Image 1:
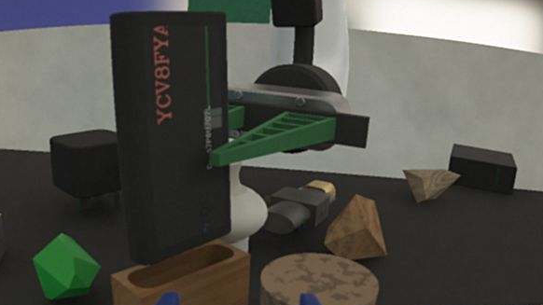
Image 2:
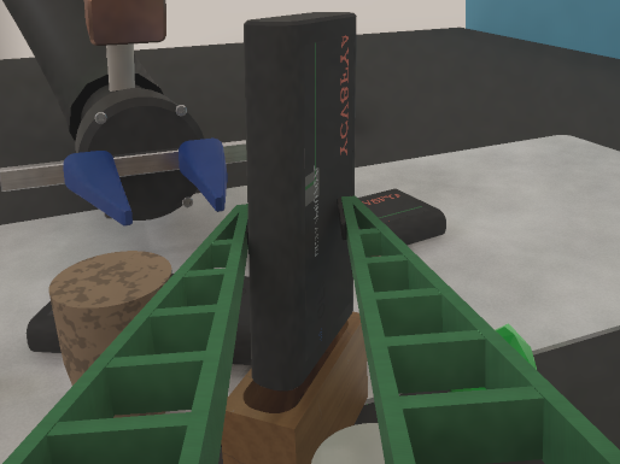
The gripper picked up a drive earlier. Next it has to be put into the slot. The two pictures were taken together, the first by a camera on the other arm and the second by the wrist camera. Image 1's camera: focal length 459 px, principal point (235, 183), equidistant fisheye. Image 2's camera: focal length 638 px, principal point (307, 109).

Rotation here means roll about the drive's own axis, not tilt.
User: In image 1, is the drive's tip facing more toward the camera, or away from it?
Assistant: away

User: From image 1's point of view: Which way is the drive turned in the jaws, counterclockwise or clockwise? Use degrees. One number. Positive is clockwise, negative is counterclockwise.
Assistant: 24

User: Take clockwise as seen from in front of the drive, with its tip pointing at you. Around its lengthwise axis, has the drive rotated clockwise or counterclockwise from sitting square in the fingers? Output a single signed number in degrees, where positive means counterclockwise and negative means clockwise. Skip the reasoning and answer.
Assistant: 24

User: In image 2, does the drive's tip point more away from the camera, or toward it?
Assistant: away
